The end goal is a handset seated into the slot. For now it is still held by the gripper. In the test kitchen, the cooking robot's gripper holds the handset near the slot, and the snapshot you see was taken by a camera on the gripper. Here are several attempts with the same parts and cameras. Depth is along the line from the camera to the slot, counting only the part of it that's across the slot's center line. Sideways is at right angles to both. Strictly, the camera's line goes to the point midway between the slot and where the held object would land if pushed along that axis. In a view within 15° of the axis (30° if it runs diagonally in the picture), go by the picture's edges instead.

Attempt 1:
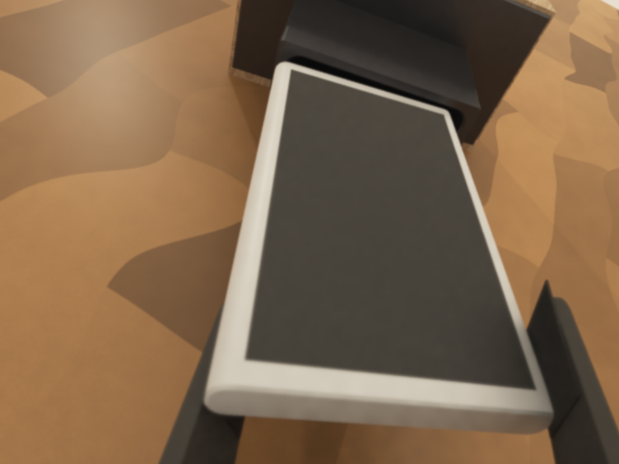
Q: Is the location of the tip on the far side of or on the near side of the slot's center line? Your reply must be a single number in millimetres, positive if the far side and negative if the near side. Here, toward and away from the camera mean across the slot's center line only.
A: -2.0

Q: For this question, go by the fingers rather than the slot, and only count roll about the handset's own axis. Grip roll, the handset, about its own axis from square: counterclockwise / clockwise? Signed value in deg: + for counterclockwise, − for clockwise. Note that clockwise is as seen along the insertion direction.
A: -21

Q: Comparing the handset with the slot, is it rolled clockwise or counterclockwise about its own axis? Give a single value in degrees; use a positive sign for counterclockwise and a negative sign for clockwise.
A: 0

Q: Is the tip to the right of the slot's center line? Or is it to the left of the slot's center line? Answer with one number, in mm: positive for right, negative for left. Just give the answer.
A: -4.3

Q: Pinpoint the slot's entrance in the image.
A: (377, 100)

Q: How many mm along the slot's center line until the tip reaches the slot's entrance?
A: 2.7 mm

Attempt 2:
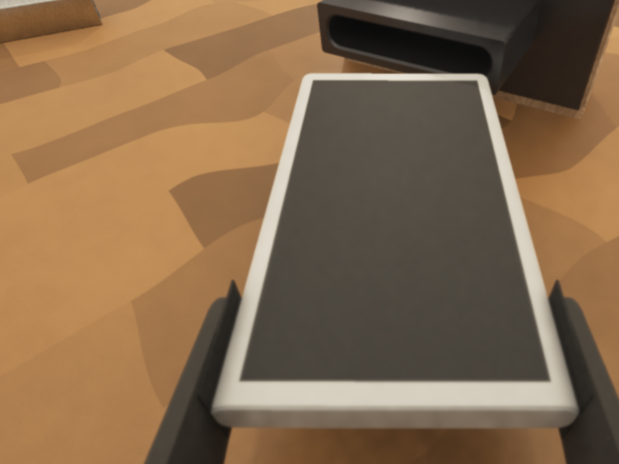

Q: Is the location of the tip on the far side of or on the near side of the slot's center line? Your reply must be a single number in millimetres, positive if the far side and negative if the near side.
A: -0.7

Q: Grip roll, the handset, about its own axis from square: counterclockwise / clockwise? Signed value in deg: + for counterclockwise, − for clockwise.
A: 0

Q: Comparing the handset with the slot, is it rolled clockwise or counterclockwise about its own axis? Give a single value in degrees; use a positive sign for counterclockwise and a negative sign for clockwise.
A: 0

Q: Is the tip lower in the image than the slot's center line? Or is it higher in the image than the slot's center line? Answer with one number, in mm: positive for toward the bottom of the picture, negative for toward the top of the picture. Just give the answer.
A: 8.1

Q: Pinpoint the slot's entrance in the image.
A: (403, 47)

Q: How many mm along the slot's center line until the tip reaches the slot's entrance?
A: 20.1 mm

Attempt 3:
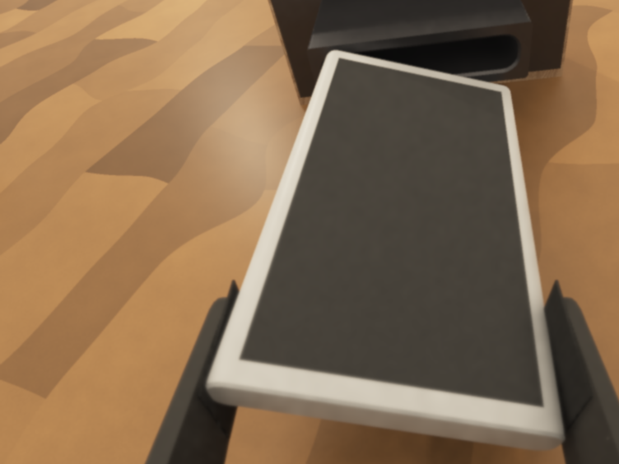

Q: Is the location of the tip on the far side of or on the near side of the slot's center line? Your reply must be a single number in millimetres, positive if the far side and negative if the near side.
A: 4.1

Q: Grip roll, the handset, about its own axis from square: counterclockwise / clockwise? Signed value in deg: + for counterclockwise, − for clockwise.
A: -10

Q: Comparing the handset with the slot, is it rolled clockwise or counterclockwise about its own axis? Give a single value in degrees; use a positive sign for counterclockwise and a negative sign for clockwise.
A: -18

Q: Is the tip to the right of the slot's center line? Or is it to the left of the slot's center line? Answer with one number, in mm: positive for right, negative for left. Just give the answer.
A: -0.6

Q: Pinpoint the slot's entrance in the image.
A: (419, 63)

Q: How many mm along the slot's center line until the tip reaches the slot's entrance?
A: 4.1 mm

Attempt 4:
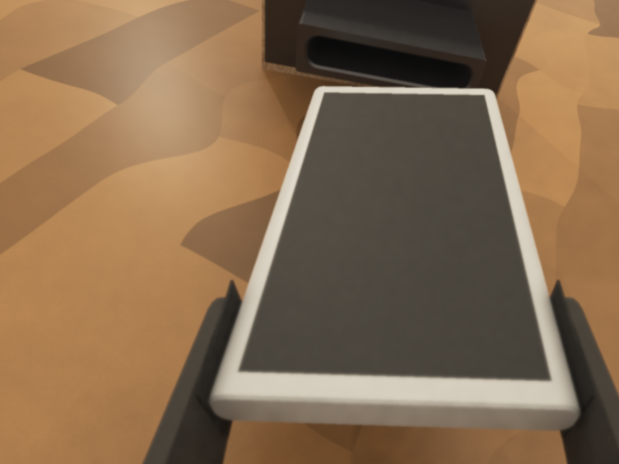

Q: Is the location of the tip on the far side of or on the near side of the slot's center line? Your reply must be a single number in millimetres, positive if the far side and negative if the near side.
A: -2.0

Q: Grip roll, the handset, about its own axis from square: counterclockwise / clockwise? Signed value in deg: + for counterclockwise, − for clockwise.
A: 0

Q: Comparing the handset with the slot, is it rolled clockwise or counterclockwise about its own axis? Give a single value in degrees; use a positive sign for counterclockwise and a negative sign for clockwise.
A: 12

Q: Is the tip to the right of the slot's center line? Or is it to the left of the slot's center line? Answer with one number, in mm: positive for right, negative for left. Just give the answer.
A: 5.3

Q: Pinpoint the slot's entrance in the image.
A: (390, 66)

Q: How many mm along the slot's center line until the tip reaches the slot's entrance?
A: 29.8 mm

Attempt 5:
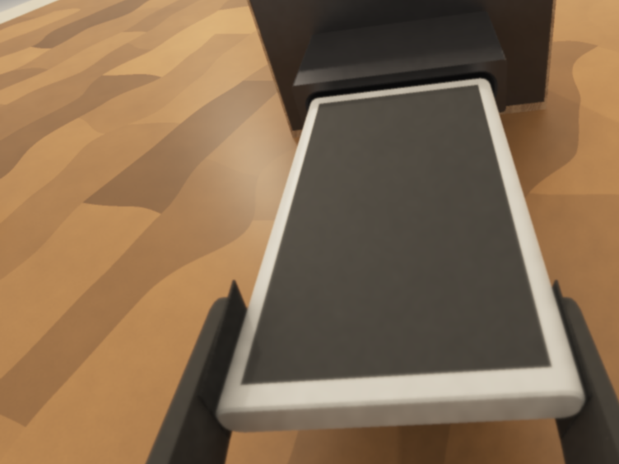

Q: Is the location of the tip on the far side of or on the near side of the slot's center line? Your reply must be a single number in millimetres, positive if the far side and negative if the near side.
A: 0.2

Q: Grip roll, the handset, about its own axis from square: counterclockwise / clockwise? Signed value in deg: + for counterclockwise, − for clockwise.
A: 8

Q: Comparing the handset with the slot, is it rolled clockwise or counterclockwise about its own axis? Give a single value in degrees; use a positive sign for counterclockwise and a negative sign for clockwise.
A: 0

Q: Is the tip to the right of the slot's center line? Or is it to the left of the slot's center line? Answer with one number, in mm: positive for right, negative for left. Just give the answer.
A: -0.4

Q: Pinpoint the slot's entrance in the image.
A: (400, 99)

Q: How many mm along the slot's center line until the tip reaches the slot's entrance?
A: 0.2 mm

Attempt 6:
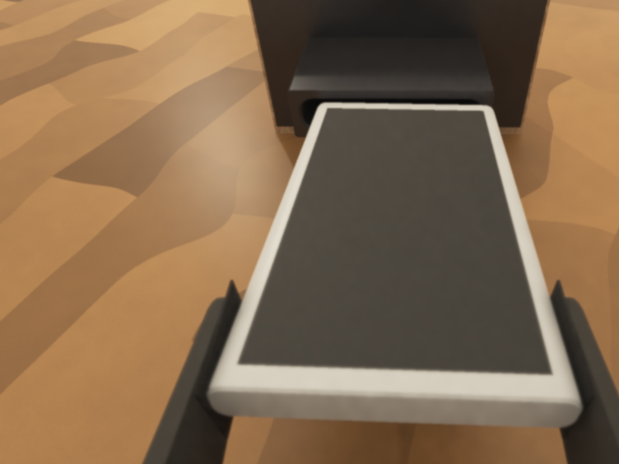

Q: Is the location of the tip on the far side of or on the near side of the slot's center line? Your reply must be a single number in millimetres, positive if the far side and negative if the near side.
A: -2.1

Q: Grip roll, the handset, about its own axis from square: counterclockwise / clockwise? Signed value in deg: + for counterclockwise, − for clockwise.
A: 0

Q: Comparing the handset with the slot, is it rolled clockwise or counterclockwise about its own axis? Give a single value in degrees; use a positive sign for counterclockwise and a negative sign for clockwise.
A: 0

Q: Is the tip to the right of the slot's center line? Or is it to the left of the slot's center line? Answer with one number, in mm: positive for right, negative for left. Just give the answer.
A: 5.6

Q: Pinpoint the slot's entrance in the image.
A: (390, 115)

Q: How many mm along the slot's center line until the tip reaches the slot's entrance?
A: 3.7 mm

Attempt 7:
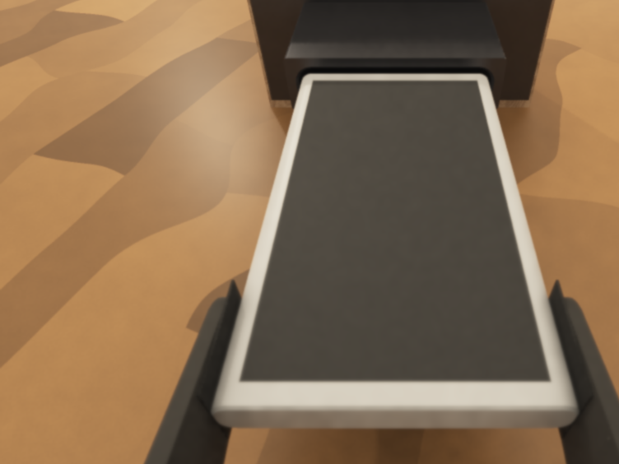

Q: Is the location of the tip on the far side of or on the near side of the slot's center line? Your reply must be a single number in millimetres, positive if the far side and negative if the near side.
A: 0.0

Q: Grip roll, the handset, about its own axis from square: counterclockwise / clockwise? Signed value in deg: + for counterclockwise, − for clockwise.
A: 0

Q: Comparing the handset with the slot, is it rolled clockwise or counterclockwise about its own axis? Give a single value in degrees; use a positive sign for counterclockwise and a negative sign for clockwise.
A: 0

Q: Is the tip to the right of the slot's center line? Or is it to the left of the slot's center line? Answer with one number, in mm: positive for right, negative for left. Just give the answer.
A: 0.0

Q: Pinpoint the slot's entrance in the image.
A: (395, 85)

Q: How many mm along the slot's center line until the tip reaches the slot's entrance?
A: 0.2 mm

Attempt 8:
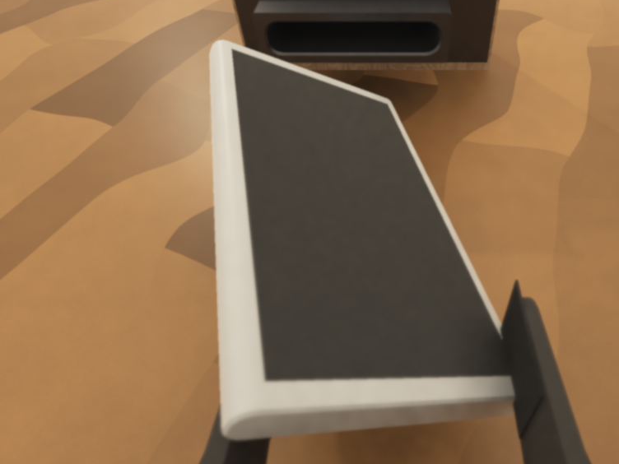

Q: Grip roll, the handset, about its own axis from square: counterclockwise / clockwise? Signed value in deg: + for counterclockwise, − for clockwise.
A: -30

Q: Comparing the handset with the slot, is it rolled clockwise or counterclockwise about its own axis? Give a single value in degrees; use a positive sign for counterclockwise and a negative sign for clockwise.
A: -30

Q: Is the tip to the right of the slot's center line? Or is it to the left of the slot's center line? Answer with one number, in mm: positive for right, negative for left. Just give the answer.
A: -13.1

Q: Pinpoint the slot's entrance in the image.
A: (353, 38)

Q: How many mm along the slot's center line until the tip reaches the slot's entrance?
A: 35.4 mm
